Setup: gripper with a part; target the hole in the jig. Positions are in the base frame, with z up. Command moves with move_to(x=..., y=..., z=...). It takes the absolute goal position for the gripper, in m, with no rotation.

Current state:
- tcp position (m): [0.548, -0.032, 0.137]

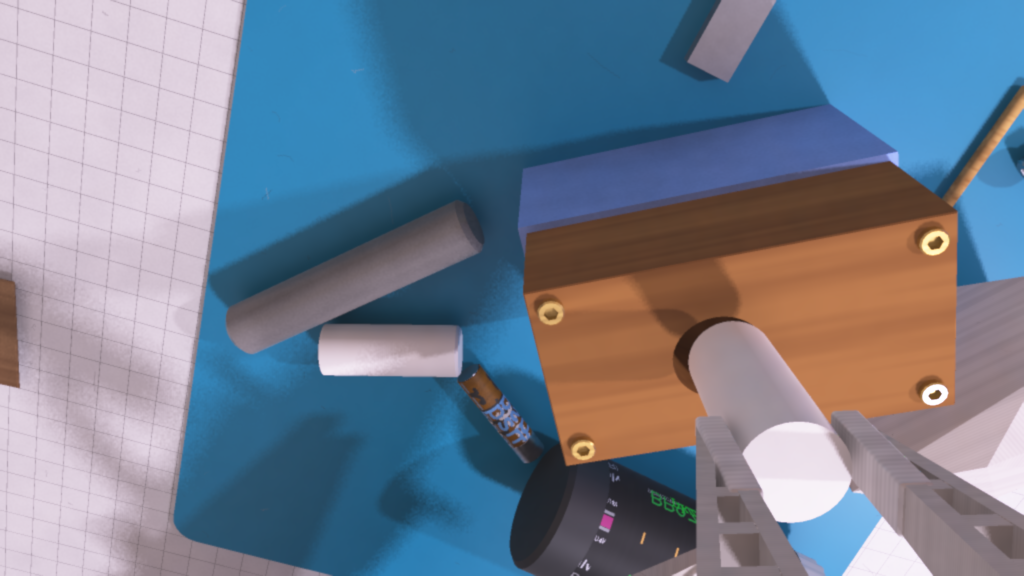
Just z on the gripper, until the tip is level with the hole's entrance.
move_to(x=0.548, y=-0.032, z=0.128)
